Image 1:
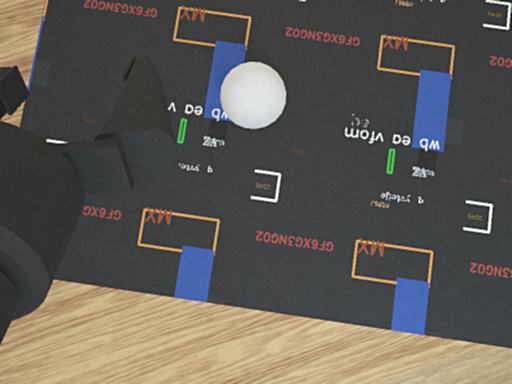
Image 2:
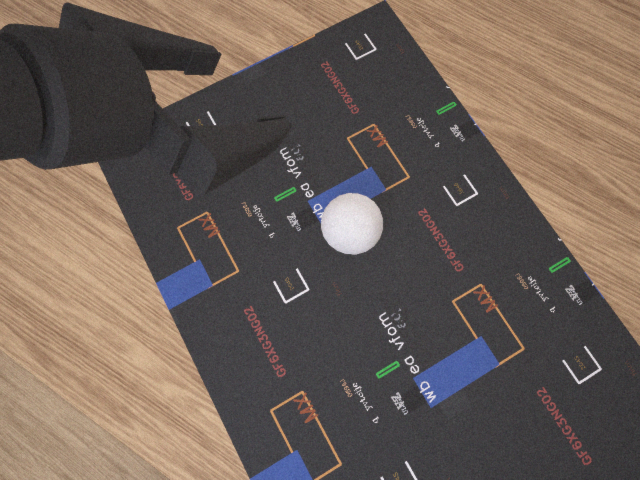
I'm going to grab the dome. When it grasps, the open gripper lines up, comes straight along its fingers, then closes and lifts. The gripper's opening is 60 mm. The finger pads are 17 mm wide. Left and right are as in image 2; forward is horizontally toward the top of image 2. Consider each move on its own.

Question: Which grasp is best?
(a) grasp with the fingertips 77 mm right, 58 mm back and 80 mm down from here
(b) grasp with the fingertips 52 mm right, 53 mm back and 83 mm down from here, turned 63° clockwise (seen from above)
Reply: (a)

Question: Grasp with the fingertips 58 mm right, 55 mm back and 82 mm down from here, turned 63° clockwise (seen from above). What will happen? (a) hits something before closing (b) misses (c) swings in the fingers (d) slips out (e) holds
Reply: d

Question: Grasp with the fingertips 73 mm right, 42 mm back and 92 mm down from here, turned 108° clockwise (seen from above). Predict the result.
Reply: A finger hits the table on the way in.

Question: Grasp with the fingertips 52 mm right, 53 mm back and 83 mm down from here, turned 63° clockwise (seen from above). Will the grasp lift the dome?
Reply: No.

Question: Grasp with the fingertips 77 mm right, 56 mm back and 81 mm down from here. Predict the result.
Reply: It's held firmly, and lifts cleanly.

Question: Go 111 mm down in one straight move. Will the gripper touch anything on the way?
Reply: Yes.

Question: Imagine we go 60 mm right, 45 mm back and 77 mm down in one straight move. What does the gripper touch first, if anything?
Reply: The dome

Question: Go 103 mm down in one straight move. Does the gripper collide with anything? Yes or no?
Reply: Yes
